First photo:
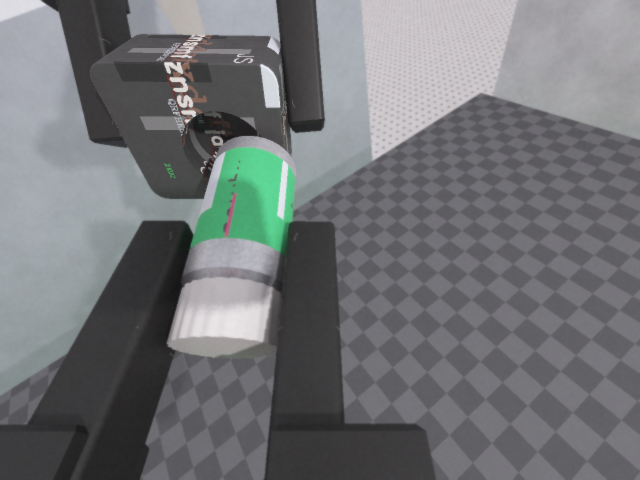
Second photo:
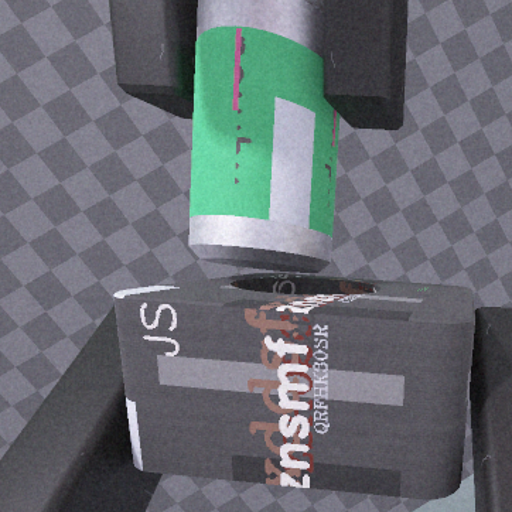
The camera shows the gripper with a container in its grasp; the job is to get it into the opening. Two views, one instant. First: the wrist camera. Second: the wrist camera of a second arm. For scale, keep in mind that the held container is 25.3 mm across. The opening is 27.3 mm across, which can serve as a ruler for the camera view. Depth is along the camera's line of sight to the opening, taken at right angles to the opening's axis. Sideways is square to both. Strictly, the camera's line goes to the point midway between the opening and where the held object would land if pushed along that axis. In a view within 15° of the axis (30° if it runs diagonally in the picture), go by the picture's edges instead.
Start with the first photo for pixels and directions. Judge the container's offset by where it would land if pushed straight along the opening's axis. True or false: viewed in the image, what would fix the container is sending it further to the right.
False
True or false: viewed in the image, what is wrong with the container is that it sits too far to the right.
True
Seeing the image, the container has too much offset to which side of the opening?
The right
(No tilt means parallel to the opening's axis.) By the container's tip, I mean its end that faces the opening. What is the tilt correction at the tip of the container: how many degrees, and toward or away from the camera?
9° away from the camera
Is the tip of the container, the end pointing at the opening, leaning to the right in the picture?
No
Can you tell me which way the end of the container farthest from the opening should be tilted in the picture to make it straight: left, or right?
Left
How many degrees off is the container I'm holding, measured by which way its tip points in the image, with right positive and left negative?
-4°
